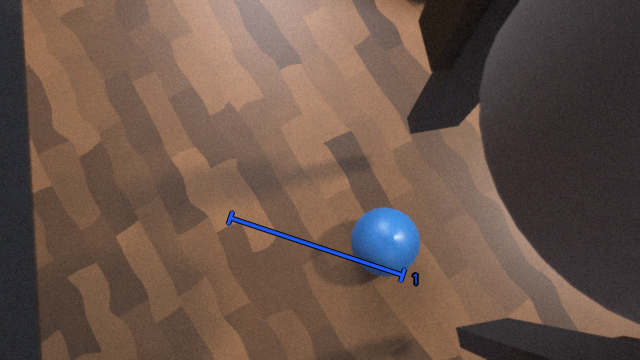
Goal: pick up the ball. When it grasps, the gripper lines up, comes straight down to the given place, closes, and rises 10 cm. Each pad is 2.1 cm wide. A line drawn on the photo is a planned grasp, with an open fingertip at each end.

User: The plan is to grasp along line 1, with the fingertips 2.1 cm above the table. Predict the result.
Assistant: A finger hits the ball on the way in.
